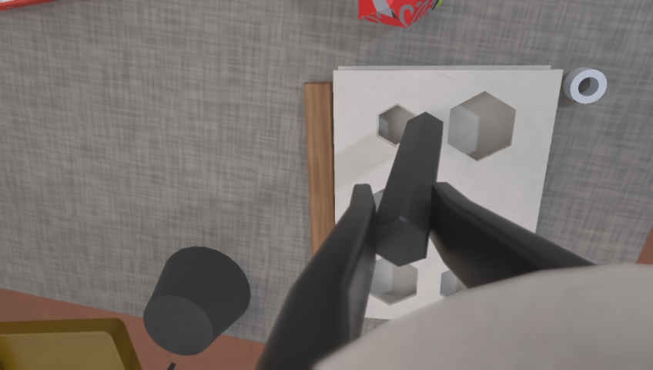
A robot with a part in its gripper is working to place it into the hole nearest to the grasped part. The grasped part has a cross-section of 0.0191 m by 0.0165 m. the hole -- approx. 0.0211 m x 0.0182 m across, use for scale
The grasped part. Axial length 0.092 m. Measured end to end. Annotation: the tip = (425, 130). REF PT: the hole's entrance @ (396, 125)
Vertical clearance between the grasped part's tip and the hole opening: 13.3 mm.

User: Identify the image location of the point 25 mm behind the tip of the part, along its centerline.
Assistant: (420, 151)
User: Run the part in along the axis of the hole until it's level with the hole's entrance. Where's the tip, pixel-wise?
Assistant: (423, 123)
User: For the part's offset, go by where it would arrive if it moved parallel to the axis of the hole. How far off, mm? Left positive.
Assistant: -13.5 mm
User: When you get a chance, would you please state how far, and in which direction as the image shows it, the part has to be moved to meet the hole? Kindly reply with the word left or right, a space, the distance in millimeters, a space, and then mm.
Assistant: left 13.5 mm
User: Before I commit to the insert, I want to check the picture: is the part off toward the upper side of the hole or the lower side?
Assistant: It's off toward the upper side in the picture.
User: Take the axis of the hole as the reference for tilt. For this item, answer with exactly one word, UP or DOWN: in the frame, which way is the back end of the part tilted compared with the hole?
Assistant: DOWN
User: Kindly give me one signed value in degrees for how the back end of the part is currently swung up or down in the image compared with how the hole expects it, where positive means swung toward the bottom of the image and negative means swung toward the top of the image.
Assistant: +8°
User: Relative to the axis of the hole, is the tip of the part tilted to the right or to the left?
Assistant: right
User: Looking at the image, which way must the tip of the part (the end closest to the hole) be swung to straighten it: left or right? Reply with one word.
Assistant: left
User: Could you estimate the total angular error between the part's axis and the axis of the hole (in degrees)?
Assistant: 11
